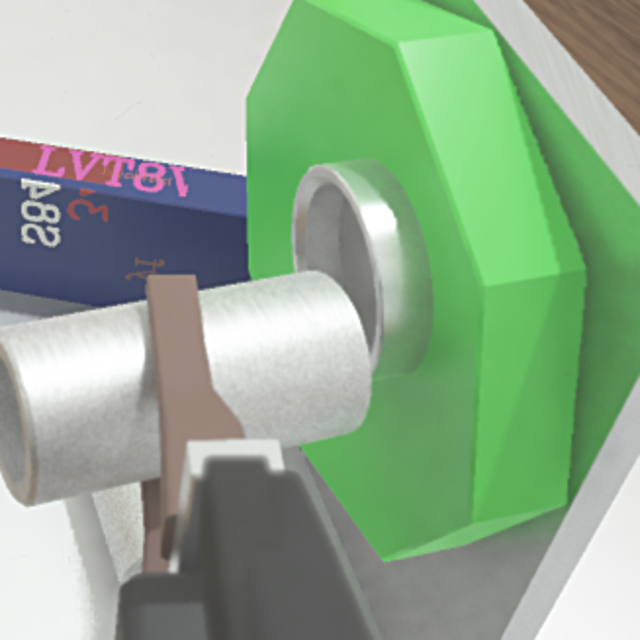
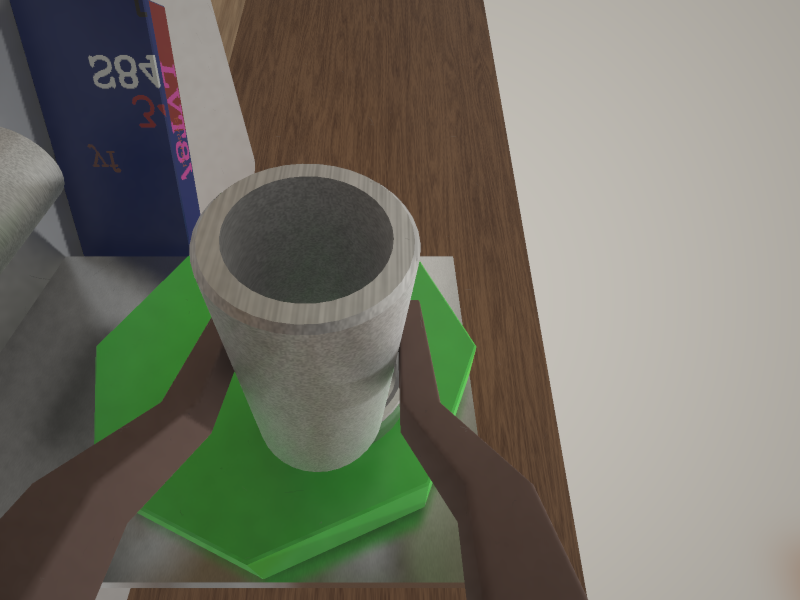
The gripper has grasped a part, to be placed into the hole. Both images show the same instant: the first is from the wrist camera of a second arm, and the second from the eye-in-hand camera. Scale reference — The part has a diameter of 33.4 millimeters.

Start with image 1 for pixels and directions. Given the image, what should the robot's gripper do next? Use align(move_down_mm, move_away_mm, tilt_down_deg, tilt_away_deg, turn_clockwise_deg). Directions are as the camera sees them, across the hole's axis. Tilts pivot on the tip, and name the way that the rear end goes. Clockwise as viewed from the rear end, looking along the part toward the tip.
align(-15.6, 10.6, -1, 8, 0)
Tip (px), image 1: x=325, y=351
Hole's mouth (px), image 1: x=332, y=274
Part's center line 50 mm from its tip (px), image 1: x=97, y=398
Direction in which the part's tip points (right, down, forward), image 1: [0.94, -0.14, 0.31]
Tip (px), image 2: x=321, y=408
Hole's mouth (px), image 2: x=334, y=366
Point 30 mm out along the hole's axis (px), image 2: x=324, y=305
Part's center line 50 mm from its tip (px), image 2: x=313, y=304
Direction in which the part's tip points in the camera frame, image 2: [-0.09, 0.57, 0.81]
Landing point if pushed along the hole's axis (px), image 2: x=325, y=422
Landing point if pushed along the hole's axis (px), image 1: x=366, y=344
